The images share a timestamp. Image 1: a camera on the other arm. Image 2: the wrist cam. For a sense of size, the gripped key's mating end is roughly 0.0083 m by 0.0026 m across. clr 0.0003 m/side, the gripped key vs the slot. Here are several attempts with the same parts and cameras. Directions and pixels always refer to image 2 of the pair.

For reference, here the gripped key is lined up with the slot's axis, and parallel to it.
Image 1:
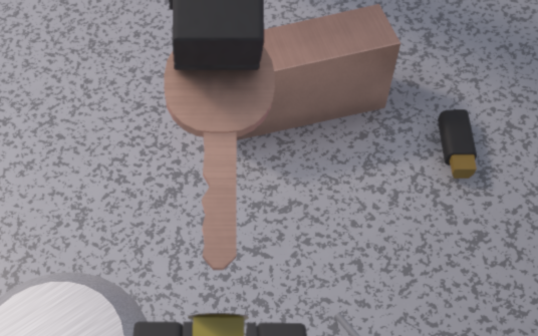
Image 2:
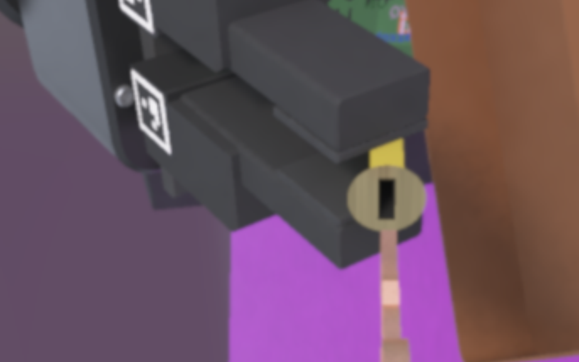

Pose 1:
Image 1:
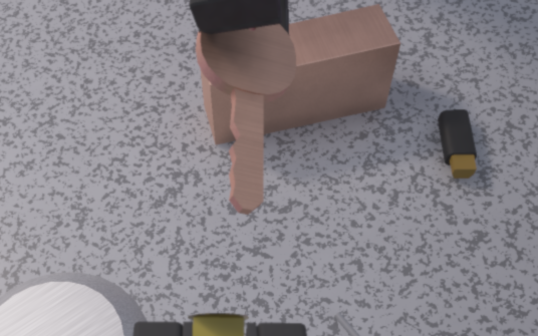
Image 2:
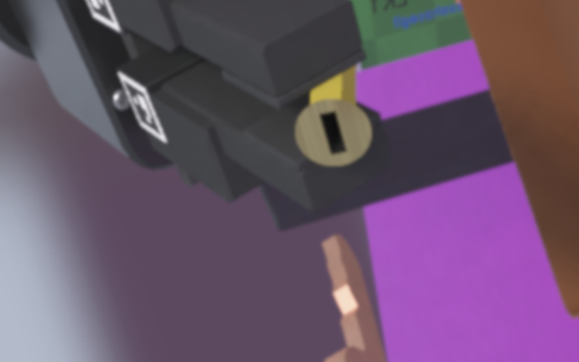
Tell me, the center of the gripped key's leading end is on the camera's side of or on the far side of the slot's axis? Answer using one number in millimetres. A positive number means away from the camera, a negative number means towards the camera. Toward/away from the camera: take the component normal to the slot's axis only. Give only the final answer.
+6.2
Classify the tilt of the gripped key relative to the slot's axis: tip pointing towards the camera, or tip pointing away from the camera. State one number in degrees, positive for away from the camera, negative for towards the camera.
+1
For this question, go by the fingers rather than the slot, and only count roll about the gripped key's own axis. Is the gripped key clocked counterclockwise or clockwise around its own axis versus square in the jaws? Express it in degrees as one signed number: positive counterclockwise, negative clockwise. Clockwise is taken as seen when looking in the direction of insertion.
+32

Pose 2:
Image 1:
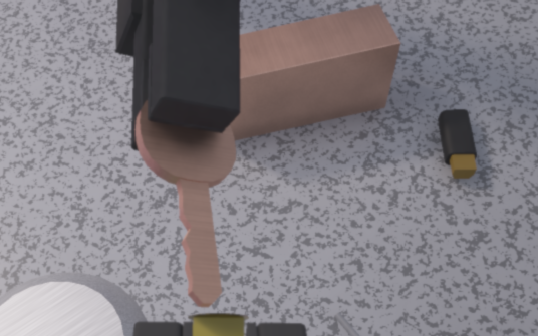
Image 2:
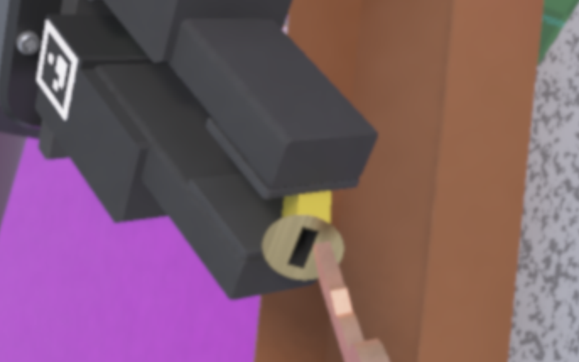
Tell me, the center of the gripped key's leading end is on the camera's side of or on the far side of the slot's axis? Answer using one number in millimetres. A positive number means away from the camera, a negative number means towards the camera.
-2.1
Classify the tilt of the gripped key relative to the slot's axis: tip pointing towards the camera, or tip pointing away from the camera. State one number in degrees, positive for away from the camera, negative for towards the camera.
+3
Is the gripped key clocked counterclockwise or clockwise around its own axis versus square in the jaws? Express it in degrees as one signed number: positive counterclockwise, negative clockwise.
+4

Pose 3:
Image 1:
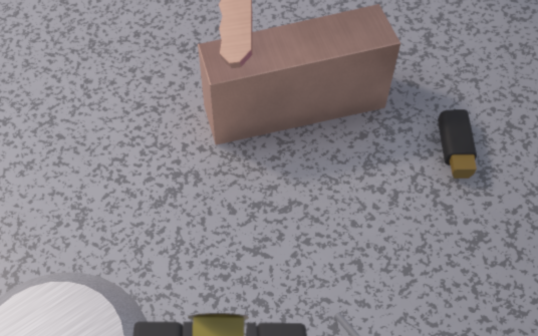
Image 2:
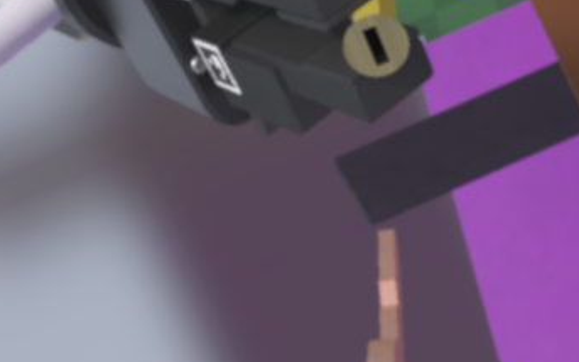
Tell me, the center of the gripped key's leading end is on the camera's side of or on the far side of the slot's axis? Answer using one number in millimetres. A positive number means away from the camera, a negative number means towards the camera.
+3.8
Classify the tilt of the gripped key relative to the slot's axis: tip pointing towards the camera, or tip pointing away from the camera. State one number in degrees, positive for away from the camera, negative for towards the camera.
0
